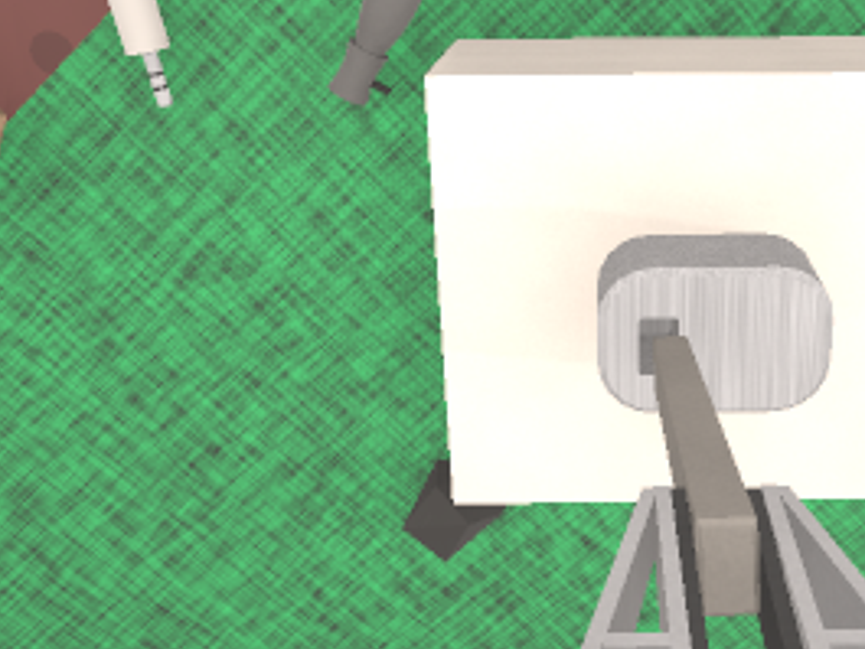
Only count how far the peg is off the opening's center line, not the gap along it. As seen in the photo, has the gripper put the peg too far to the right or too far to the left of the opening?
It has put it too far to the right.
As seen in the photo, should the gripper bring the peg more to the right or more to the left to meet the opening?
It should bring it more to the left.
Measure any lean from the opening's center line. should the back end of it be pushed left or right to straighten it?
left
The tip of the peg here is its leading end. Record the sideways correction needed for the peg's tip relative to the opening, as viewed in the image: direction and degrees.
Right, 2°
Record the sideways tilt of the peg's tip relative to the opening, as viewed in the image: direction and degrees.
Left, 2°
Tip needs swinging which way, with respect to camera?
Toward the camera.
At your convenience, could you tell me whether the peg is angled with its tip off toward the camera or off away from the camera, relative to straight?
Away
